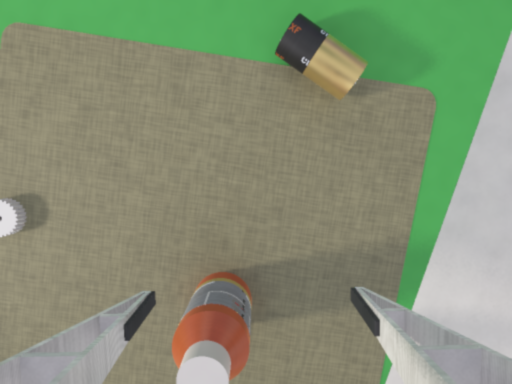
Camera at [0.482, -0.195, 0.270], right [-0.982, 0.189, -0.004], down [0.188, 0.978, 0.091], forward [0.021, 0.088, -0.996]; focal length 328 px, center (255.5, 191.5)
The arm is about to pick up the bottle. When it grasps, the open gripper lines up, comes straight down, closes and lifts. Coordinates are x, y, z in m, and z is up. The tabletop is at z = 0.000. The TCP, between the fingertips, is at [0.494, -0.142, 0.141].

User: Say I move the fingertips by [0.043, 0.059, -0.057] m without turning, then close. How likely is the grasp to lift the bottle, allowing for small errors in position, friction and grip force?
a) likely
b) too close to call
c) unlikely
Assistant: a
